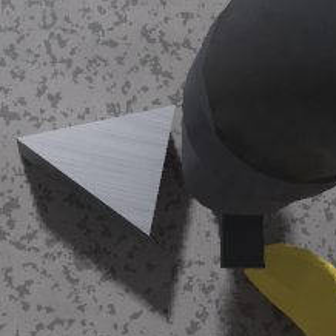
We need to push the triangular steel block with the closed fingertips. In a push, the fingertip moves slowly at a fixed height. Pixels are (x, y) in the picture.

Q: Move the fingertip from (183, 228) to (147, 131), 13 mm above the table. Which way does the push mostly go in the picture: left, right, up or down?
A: up

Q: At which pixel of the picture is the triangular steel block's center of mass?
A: (111, 166)

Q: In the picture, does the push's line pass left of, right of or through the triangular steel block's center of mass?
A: Right of it

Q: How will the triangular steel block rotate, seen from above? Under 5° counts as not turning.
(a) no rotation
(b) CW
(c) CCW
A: c
